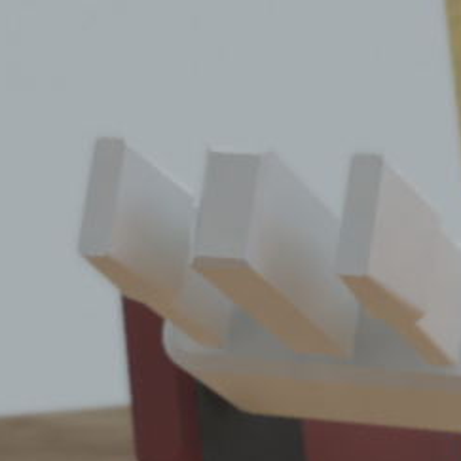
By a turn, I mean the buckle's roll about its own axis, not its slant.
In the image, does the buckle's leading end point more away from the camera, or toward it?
Toward

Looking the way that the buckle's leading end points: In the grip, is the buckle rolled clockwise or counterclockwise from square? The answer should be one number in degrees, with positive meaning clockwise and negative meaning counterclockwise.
-14

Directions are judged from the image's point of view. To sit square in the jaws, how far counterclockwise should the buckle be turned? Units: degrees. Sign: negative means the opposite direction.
14

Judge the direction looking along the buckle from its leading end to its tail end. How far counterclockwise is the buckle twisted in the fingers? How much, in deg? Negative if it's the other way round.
-14
